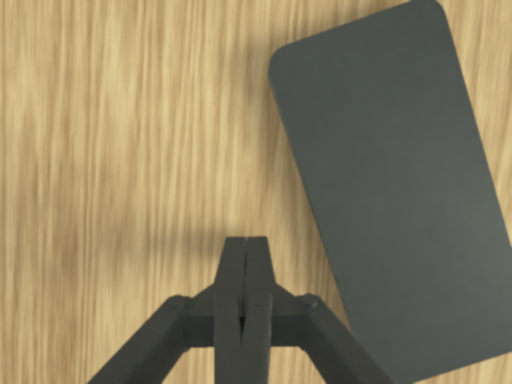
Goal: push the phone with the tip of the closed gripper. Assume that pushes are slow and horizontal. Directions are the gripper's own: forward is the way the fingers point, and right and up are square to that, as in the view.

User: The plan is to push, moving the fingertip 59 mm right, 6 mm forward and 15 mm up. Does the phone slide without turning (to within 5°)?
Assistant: Yes.

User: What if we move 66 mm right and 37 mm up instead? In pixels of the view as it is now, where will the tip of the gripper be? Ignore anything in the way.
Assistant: (421, 168)

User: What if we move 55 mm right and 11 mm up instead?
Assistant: (378, 226)

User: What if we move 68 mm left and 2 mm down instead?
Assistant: (89, 255)
